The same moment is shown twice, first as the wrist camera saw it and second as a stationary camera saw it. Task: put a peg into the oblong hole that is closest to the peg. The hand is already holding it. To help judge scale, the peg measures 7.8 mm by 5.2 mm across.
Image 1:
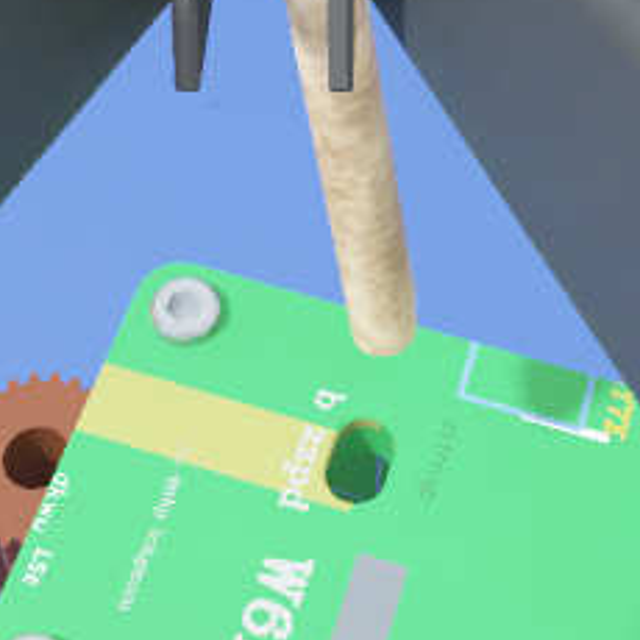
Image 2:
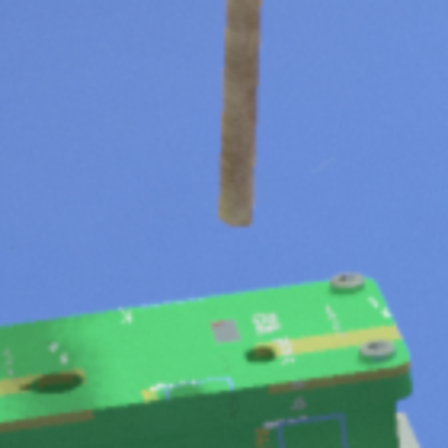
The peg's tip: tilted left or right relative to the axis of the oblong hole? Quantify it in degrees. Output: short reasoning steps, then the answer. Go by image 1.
Tip at (384, 313)
20 mm back along its center line: (355, 153)
If it were straight, that would be at (386, 169)
The difference has a component of 31.1 px left
At about 13.78 px/mm, that's 31.1 / 13.78 = 2.3 mm
Its tail end leans asin(2.3 / 20) = 7° that way, so its tip points right
=> right, 7°
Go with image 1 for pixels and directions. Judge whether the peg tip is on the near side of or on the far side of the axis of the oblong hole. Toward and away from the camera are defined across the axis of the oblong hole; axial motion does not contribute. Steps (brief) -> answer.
Image 1: tip at (384, 313), oblong hole at (360, 458)
Image 2: tip at (235, 219), oblong hole at (260, 354)
Let g be the gap along the axis, d the offset away from image 1's camera, and s the offset to the right in image 1
s ≈ 1.9 mm
In image 1 it looks 10.9 mm out along the axis: 0.44 g + 0.9 d - 0.01 s = 10.9
In image 2 it looks 23.9 mm out along the axis: 0.93 g - 0.34 d - 0.14 s = 23.9
Solving: g = 25.8 mm, d = -0.5 mm
=> near side
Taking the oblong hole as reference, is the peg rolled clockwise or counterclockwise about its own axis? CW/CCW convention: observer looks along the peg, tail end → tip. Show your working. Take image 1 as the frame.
Across its tip, its midline runs from (352, 315) to (416, 311)
Matched to the oblong hole, that would run from (353, 307) to (415, 319)
So it's rolled about 17° counterclockwise
=> counterclockwise
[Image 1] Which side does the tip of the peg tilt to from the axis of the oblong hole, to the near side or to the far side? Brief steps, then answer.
If it were straight, the peg would be seen about 30° from end-on
It's seen about 35° from end-on
Its tail end leans 35 - 30 = 5° to the far side, so its tip points to the near side
=> near side
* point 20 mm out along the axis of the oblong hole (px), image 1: (360, 343)
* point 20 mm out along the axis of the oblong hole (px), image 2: (249, 249)
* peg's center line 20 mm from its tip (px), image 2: (239, 112)
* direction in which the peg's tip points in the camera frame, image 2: [-0.04, 0.97, 0.25]
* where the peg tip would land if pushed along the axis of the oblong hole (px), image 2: (249, 356)
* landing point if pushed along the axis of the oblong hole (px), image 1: (382, 465)
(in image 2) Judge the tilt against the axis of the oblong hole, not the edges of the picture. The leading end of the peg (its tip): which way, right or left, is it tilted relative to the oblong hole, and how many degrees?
Left, 8°
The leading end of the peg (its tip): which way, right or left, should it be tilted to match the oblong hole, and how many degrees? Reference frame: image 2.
Right, 8°
